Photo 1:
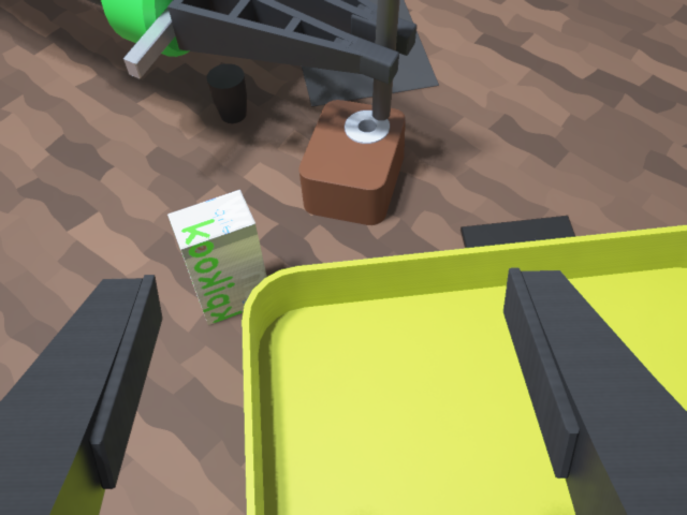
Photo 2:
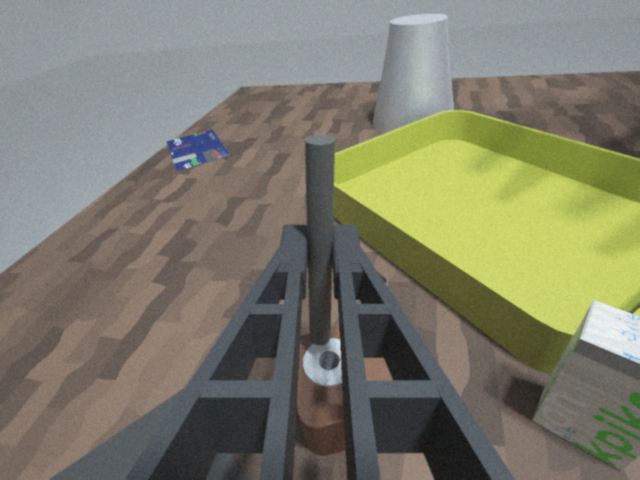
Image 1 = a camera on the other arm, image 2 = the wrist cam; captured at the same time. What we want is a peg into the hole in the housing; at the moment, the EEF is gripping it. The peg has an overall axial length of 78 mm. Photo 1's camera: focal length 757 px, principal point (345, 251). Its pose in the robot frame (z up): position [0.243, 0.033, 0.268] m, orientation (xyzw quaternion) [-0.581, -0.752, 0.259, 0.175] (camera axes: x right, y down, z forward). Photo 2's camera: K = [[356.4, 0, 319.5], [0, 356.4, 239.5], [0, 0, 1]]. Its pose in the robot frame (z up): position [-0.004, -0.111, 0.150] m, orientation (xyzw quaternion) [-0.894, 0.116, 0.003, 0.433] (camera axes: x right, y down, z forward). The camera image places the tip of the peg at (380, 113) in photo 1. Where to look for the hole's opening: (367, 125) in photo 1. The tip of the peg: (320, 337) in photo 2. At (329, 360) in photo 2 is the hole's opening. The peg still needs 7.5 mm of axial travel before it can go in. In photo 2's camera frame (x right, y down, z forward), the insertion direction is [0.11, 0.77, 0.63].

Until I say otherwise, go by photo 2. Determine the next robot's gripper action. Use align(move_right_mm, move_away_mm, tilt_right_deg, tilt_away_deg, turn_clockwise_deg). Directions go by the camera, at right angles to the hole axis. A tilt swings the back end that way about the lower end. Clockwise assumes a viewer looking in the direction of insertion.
align(2.0, -5.9, -7, -5, 0)
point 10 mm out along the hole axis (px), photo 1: (366, 109)
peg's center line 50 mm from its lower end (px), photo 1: (386, 31)
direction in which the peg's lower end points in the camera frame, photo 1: [0.00, 0.48, 0.88]
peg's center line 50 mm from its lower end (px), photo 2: (320, 227)
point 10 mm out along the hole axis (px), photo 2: (326, 345)
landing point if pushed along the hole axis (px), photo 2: (321, 348)
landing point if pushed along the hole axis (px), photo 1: (381, 125)
